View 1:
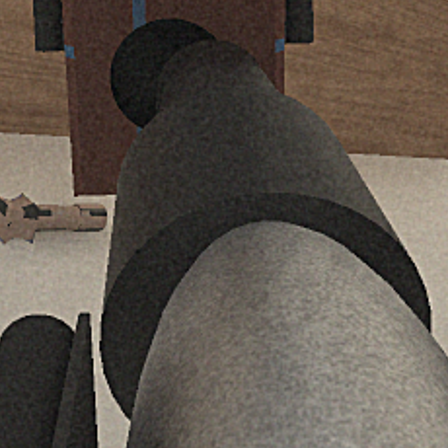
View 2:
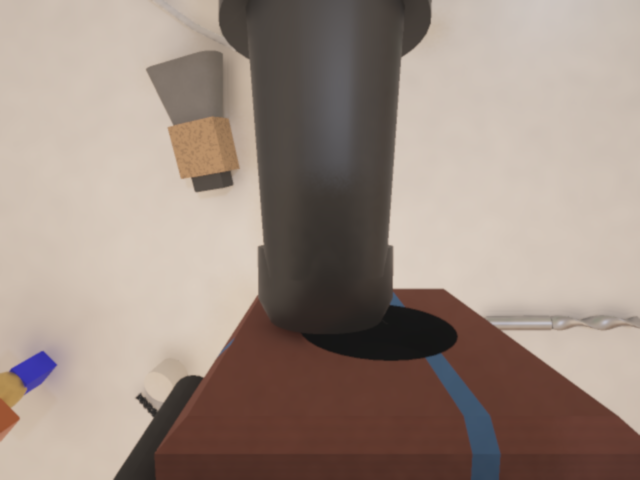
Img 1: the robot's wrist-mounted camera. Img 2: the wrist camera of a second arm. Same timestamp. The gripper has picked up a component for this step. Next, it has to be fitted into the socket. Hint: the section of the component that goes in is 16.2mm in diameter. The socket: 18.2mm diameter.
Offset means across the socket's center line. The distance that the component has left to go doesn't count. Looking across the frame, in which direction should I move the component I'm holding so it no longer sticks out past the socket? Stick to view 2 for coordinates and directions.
To the right.

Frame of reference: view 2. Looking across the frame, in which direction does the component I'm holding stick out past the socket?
To the left.

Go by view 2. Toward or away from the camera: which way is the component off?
Away from the camera

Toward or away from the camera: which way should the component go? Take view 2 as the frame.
Toward the camera

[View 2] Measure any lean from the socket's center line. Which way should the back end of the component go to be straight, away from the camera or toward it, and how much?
Toward the camera, 4 degrees.

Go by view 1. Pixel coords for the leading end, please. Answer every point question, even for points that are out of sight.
(210, 86)

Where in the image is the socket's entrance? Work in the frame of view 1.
(170, 77)

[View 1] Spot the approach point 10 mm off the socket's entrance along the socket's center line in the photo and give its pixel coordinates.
(171, 96)

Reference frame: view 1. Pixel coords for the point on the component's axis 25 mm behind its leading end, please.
(226, 159)

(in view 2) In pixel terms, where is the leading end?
(325, 317)

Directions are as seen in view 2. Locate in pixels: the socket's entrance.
(375, 326)

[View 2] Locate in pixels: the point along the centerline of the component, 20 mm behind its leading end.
(324, 152)

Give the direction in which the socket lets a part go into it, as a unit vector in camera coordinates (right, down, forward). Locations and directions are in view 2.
[0.00, 0.99, 0.12]

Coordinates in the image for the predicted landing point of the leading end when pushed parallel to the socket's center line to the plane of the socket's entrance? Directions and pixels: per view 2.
(325, 322)

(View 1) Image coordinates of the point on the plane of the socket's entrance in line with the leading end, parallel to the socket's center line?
(210, 85)

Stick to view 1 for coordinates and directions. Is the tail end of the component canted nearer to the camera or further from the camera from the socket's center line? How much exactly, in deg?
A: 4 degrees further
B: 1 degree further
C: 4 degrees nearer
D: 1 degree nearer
A
